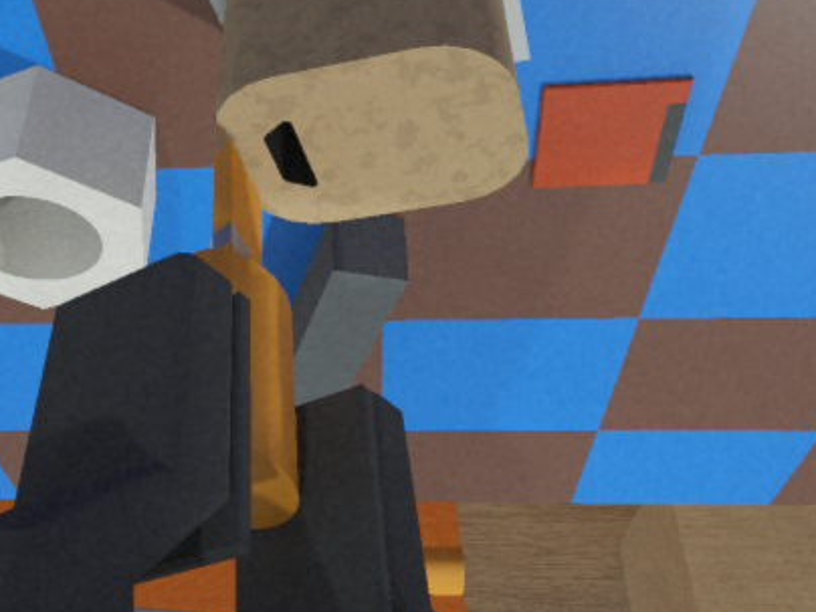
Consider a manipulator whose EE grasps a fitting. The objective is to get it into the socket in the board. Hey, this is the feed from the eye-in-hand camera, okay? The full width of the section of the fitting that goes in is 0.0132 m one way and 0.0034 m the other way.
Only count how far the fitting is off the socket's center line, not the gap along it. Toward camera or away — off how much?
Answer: 1.9 mm away from the camera.
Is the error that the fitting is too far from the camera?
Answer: Yes
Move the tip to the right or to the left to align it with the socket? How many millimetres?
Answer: right, 7.1 mm
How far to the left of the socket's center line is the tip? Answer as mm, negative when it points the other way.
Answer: 7.1
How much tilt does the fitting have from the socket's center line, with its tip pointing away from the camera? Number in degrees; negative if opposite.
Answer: 1
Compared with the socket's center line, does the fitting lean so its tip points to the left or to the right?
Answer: left
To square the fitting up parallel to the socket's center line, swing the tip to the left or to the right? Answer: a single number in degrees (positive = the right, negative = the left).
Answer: 3
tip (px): [235, 173]
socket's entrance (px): [289, 157]
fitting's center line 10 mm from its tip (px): [235, 233]
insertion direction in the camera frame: [0.05, -0.75, 0.66]
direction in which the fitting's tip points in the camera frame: [0.00, -0.74, 0.67]
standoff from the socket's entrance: 1.6 mm
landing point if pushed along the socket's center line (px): [236, 163]
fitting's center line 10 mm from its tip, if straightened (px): [231, 233]
